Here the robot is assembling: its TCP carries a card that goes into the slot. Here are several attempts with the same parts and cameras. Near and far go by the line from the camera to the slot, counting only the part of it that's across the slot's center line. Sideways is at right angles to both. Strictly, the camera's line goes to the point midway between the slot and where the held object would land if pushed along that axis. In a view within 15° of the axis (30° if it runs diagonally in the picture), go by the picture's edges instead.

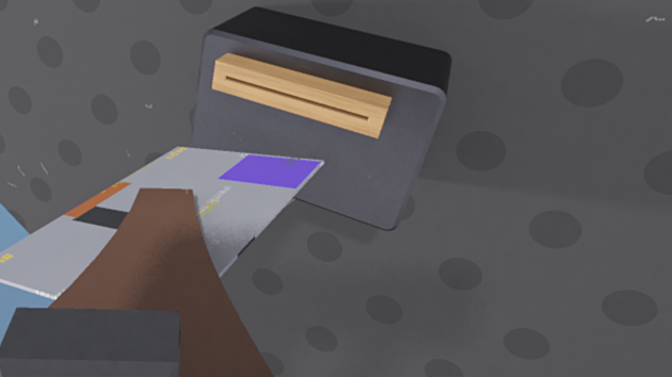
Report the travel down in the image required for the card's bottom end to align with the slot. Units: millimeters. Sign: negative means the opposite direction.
-10.9
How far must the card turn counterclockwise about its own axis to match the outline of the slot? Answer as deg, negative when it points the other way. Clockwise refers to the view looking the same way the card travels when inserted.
-16
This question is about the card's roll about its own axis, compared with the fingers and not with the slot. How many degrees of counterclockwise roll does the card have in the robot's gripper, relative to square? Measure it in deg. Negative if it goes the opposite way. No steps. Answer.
+12
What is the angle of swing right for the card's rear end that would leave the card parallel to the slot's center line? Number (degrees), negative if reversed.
+5
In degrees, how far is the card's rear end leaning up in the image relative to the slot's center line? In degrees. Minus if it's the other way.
+4
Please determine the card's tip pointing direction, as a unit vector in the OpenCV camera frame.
[0.50, -0.33, 0.80]

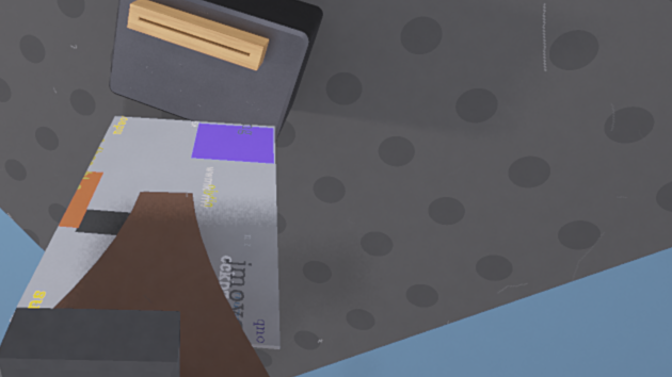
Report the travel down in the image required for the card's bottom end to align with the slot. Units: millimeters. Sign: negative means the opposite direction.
-7.1
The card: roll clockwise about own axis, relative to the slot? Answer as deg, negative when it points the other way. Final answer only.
-11
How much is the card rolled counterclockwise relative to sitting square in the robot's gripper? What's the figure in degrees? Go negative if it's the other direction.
+1
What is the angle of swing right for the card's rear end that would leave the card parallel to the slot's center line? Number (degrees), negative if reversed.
-13
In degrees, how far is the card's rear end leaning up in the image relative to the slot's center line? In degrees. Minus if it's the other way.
-3
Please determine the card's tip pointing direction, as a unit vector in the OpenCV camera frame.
[0.10, -0.53, 0.84]

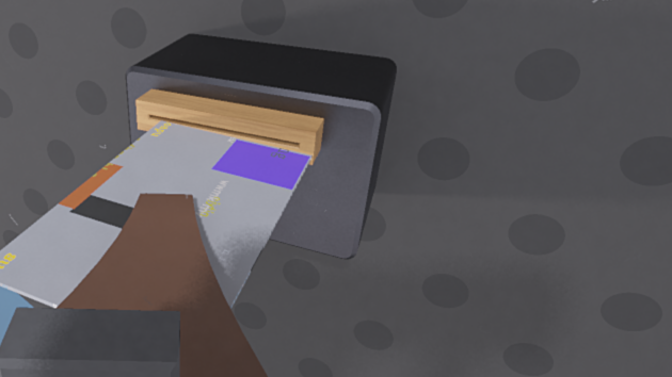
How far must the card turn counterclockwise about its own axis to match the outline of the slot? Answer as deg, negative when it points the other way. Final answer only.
+2
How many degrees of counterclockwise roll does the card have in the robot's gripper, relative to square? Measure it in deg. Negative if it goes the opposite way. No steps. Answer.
0
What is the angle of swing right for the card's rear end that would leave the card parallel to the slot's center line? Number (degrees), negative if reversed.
0
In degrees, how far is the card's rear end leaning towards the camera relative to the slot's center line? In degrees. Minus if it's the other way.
0
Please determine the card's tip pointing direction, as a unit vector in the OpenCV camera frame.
[0.40, -0.42, 0.81]

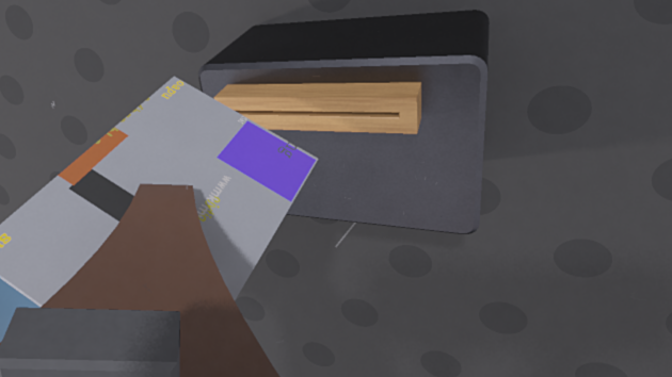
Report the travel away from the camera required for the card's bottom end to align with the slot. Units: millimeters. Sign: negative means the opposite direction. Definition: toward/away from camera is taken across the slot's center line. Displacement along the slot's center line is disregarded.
-10.8
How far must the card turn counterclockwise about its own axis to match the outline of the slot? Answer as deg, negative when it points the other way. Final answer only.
+31
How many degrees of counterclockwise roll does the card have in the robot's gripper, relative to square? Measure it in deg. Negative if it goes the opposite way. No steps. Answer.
-19
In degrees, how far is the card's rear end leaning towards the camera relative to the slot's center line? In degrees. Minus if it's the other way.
-7
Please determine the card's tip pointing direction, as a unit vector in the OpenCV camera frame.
[0.48, -0.54, 0.69]

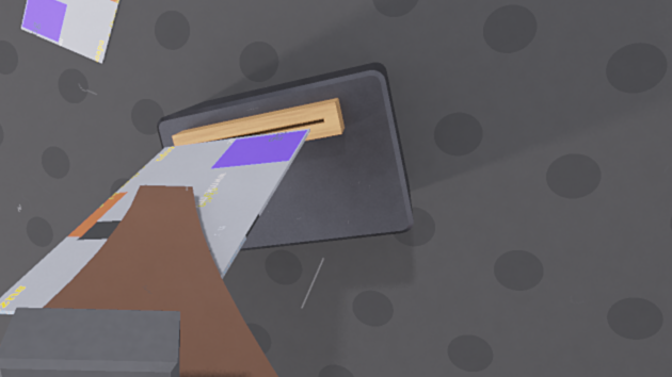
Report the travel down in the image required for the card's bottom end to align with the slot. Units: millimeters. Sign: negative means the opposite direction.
+2.8
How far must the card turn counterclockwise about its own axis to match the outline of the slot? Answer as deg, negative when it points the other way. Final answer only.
+1
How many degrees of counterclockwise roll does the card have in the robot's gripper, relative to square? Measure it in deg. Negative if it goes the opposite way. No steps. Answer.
+21
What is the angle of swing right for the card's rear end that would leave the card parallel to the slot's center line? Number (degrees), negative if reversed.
+5
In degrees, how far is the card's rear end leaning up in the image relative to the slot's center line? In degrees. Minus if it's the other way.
-14
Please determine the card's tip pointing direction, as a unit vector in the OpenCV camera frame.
[0.40, -0.42, 0.81]
